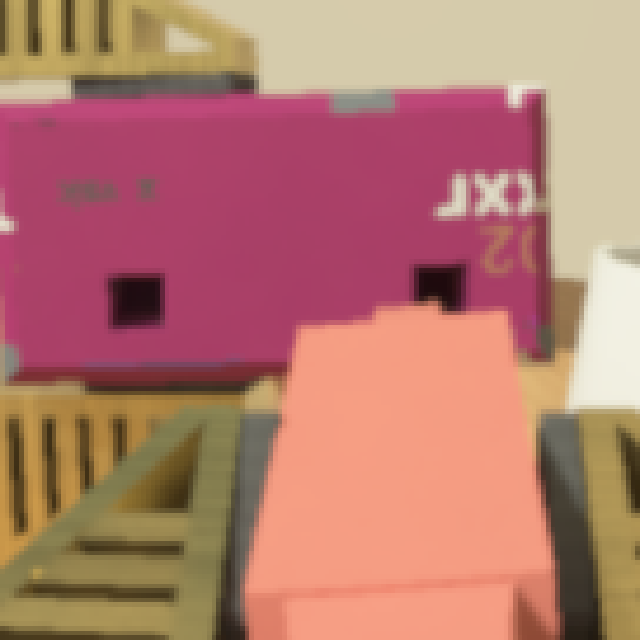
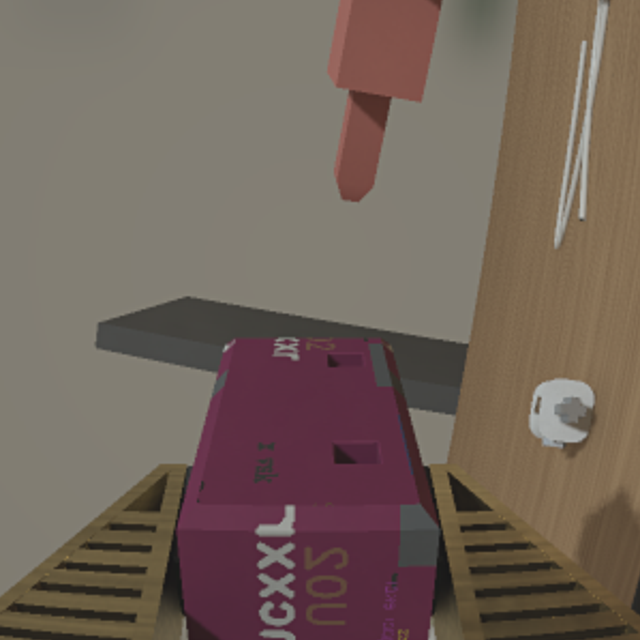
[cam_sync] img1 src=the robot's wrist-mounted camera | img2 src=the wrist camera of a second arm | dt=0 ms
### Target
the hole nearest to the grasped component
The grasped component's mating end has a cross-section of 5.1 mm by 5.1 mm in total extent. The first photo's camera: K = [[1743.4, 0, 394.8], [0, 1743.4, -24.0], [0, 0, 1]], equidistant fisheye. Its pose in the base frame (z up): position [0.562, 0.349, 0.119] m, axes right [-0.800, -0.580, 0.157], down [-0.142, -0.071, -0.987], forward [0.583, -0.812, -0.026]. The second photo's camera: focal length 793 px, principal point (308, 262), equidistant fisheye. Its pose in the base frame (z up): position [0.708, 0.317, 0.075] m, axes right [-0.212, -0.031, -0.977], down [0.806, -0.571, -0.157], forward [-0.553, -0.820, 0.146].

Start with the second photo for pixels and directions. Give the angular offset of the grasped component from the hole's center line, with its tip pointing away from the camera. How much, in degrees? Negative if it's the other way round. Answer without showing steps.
+5

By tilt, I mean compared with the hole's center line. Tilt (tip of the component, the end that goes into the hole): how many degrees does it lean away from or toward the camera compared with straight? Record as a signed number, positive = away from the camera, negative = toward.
5°

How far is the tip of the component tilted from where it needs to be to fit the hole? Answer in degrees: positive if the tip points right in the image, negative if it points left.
-10°

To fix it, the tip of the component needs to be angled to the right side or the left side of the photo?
It needs to be angled to the right side.

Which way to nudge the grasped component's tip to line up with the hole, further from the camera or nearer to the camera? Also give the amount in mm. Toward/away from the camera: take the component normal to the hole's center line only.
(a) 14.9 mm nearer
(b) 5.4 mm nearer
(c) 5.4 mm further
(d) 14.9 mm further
c

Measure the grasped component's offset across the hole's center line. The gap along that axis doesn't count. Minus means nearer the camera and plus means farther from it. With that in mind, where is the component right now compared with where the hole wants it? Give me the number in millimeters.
-5.4 mm

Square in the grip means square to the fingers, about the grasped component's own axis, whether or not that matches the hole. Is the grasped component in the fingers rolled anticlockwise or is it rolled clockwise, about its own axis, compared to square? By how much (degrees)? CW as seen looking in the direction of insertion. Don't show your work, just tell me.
anticlockwise, 5°

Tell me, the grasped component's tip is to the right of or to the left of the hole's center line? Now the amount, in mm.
right, 0.1 mm
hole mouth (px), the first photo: (441, 292)
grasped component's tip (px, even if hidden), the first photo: (409, 326)
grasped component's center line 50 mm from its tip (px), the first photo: (408, 593)
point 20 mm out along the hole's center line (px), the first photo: (466, 316)
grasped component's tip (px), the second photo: (349, 198)
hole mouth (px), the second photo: (346, 359)
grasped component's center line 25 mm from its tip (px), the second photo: (384, 20)
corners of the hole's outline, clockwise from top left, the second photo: (328, 353), (362, 352), (364, 366), (329, 366)
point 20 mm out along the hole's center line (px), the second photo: (348, 232)
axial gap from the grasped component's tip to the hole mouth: 26.1 mm
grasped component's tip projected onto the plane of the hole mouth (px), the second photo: (346, 373)
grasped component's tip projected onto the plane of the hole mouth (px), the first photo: (386, 293)
